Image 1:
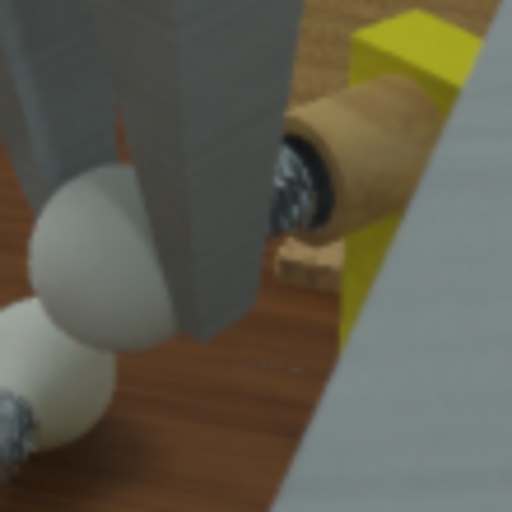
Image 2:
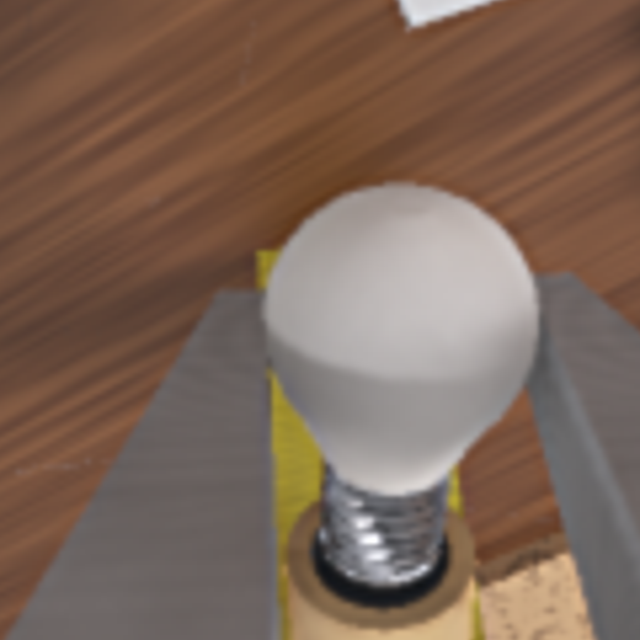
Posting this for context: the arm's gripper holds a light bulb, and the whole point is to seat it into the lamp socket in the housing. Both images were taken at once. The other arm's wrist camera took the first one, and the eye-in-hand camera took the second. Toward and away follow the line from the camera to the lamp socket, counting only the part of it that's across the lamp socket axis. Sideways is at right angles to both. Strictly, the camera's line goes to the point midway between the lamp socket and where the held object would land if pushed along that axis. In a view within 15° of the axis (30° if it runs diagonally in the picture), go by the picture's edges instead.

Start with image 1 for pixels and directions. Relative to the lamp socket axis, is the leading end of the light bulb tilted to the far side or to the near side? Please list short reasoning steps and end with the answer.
Leading end at [288, 184]
30 mm back along its center line: [97, 269]
If it were straight, that would be at [106, 260]
The difference has a component of 12.8 px to the far side
At about 4.32 px/mm, that's 12.8 / 4.32 = 3.0 mm
Its rear end leans asin(3.0 / 30) = 6° that way, so its leading end points to the near side
So: Near side
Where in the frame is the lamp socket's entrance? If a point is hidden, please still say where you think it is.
[300, 181]
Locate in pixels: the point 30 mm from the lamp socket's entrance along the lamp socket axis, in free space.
[119, 256]
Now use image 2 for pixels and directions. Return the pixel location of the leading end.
[380, 541]
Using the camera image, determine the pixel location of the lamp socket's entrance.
[380, 552]
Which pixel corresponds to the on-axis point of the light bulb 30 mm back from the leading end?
[402, 284]
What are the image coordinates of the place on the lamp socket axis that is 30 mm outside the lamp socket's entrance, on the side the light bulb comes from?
[380, 317]
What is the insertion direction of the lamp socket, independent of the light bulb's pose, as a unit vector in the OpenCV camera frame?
[0.05, 0.78, 0.62]
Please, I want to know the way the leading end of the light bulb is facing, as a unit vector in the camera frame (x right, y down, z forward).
[-0.02, 0.83, 0.56]
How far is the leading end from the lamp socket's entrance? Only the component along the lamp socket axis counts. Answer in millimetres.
2.0 mm
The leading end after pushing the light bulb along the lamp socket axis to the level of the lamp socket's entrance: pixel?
[380, 554]
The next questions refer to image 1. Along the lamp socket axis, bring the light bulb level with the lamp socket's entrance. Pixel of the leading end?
[300, 179]
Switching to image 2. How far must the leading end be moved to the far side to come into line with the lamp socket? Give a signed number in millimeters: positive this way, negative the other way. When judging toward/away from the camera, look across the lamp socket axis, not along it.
+0.3
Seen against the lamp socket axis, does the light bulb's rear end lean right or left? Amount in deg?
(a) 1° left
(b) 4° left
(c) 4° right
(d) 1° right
c
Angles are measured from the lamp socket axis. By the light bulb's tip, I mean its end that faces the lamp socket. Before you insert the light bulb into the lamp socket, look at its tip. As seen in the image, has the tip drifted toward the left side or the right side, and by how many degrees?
The left side, 4 degrees
